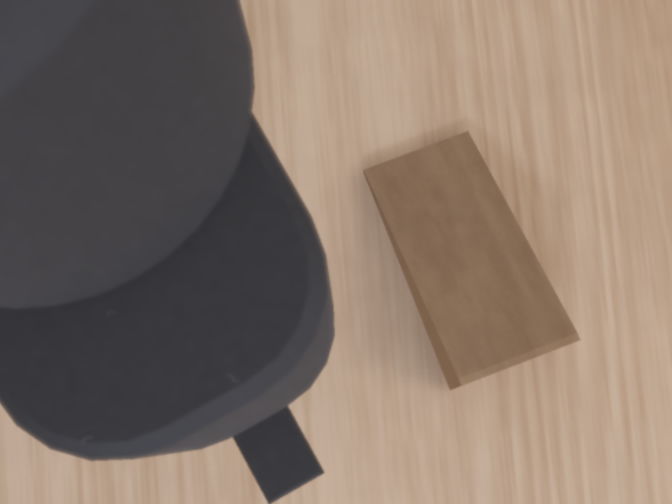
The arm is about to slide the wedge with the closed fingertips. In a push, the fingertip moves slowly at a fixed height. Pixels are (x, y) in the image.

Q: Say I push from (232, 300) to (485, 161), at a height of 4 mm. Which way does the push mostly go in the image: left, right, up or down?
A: right

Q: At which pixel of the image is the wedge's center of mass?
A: (474, 283)

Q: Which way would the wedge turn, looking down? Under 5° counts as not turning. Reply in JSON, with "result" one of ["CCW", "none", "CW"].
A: {"result": "CW"}
